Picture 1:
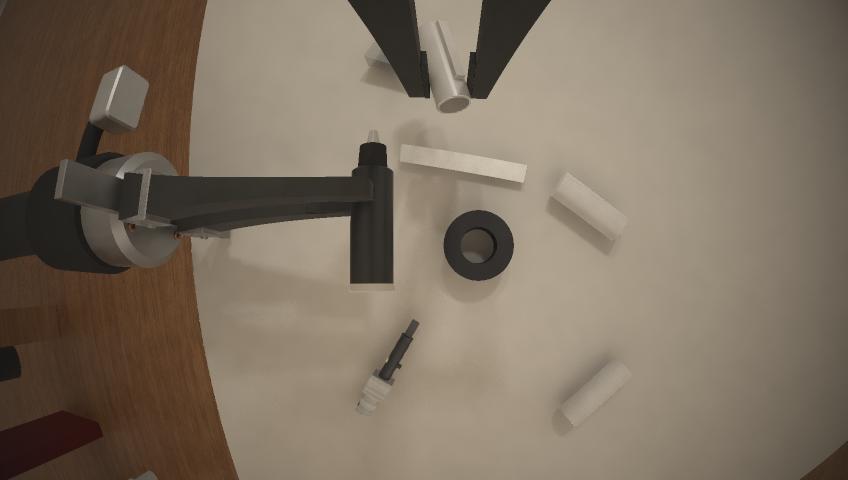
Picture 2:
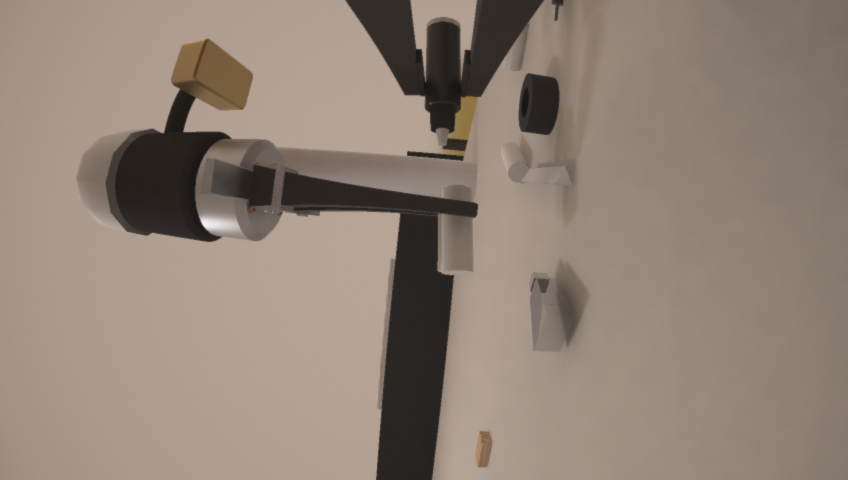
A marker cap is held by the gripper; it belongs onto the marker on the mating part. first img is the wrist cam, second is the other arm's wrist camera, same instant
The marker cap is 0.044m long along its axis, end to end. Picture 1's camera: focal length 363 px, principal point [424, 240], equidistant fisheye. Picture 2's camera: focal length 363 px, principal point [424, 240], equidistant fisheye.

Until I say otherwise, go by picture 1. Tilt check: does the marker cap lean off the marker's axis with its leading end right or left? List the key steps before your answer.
Leading end at [454, 105]
30 mm back along its center line: [438, 52]
If it were straight, that would be at [451, 50]
The difference has a component of 13.1 px left
At about 2.14 px/mm, that's 13.1 / 2.14 = 6.1 mm
Its back end leans asin(6.1 / 30) = 12° that way, so its leading end points right
Final answer: right

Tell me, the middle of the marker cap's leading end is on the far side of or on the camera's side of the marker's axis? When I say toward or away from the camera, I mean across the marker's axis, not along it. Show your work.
Picture 1: leading end at [454, 105], marker at [373, 131]
Picture 2: leading end at [457, 189], marker at [442, 144]
Let g be the gap along the axis, d the offset away from picture 1's camera, and s the offset to the right in picture 1
s ≈ 34.0 mm
In picture 1 it looks 13.1 mm out along the axis: 0.92 g - 0.4 d + 0.05 s = 13.1
In picture 2 it looks 8.3 mm across the axis (right is positive): 1.0 d + 0.09 s = 8.3
Solving: g = 14.7 mm, d = 5.2 mm
Final answer: far side

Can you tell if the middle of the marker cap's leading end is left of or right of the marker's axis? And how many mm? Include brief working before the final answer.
Leading end at [454, 105], marker at [373, 131]
Gap along the axis ≈ 14.8 mm
Pushed straight on, it lands at [455, 135]
Its miss has a component of 82.5 px right
Scale that way ≈ 2.43 px/mm
Offset = 82.5 / 2.43 = 34.0 mm
Final answer: right, 34.0 mm

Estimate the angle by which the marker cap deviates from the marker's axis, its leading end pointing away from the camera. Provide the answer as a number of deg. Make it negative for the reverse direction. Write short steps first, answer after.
Leading end at [454, 105]
30 mm back along its center line: [438, 52]
If it were straight, that would be at [451, 50]
The difference has a component of 1.3 px away from the camera
At about 1.22 px/mm, that's 1.3 / 1.22 = 1.1 mm
Its back end leans asin(1.1 / 30) = 2° that way, so its leading end points towards the camera
Final answer: -2
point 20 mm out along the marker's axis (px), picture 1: [375, 89]
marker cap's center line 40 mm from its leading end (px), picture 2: [457, 265]
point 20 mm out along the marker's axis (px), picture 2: [441, 188]
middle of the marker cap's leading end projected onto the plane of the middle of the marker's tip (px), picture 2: [457, 162]
